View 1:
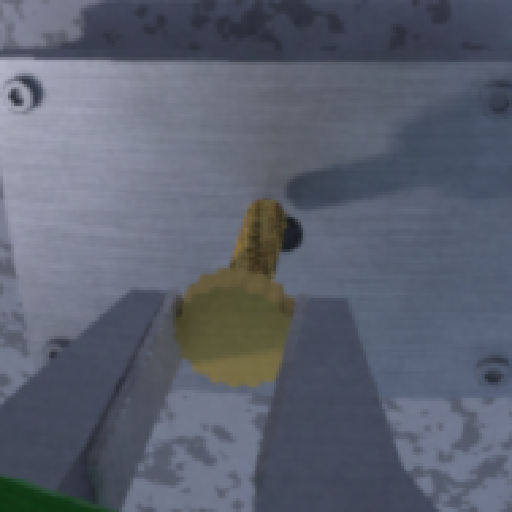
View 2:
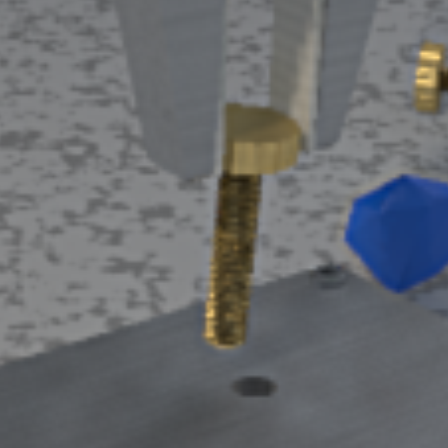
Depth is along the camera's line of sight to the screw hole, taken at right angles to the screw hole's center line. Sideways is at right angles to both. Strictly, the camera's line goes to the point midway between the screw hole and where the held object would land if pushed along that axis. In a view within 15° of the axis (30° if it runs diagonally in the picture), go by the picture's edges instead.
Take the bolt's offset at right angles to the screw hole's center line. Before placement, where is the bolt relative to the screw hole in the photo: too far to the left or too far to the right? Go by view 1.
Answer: It's too far to the left.
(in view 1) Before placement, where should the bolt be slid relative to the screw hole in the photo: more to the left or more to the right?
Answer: It should be slid more to the right.
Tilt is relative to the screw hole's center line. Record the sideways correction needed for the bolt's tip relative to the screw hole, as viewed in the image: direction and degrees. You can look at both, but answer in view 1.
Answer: Right, 4°
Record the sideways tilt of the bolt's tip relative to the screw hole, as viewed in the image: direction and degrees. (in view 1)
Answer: Left, 4°
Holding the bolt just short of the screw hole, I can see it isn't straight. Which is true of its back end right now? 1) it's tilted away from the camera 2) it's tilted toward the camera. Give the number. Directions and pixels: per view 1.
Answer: 1
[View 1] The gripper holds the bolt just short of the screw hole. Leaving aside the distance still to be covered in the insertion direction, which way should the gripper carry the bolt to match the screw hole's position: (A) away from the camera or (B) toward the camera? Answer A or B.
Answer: A
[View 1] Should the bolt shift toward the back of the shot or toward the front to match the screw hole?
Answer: Toward the back
